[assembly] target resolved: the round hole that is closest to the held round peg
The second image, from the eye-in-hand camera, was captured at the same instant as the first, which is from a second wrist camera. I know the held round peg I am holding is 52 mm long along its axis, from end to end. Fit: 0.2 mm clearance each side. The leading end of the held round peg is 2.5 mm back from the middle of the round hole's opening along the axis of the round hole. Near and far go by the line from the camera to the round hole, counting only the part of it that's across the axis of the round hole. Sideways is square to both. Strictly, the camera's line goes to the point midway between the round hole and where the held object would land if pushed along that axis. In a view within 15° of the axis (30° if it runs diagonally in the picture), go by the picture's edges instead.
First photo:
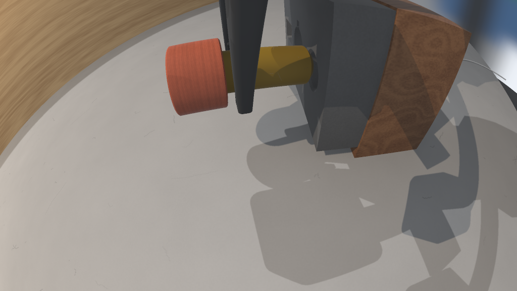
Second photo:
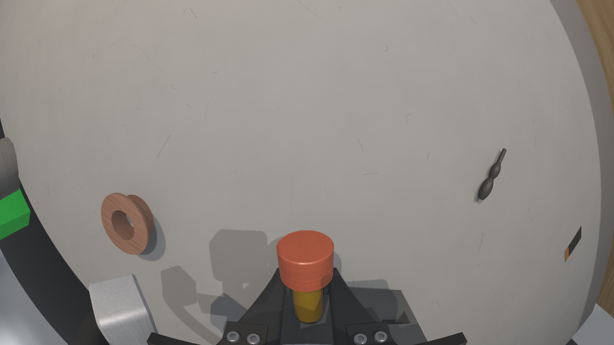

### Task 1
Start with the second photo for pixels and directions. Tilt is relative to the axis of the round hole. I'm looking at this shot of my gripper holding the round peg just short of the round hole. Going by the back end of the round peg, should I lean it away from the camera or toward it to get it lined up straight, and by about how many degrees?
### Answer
Away from the camera, 9°
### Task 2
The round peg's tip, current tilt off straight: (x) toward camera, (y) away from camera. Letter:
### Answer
y
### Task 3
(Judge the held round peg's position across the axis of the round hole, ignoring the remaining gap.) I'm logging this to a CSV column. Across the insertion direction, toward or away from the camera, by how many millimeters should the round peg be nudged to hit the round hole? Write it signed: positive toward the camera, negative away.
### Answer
-2.8
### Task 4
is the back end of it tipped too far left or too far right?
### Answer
left
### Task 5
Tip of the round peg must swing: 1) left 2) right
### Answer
1
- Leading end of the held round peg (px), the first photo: (306, 64)
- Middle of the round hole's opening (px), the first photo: (312, 70)
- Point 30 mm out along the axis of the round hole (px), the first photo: (240, 76)
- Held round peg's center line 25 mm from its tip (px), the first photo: (245, 69)
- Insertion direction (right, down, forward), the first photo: [0.99, -0.10, -0.05]
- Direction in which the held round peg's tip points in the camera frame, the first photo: [0.97, -0.18, 0.19]
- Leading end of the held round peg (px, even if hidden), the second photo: (308, 313)
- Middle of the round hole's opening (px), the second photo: (308, 313)
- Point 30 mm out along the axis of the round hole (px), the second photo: (318, 275)
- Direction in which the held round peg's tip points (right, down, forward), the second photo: [0.04, 0.94, 0.33]
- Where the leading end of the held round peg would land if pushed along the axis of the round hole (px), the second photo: (307, 316)
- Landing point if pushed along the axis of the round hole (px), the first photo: (312, 64)
